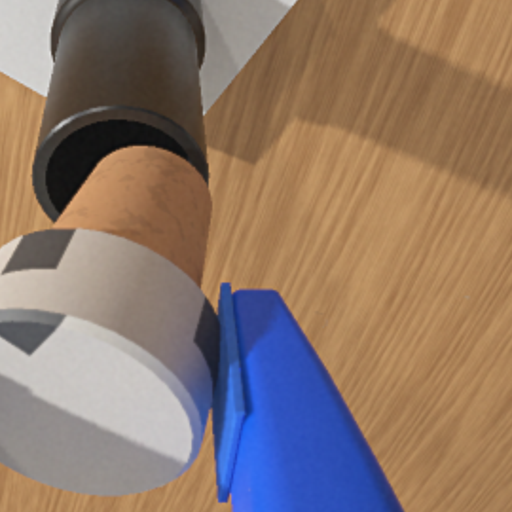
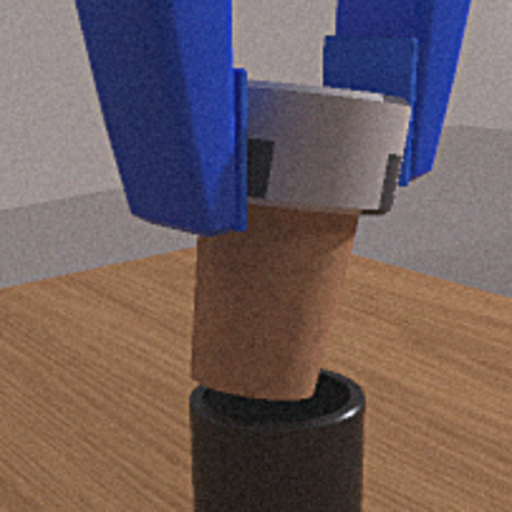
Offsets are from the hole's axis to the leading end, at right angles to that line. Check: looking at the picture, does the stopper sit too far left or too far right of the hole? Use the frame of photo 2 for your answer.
Too far left

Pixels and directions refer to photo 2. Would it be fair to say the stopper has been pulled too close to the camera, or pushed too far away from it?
pulled

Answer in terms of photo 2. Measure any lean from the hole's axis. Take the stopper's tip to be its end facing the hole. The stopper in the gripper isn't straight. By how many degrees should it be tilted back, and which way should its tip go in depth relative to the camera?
9.2°, tip away from the camera

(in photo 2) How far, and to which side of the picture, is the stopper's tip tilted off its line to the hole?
9.7° to the left

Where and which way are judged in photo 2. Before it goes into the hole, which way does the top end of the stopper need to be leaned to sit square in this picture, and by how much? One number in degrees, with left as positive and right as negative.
9.7°

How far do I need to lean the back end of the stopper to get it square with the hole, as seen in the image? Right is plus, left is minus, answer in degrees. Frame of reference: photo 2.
-9.7°
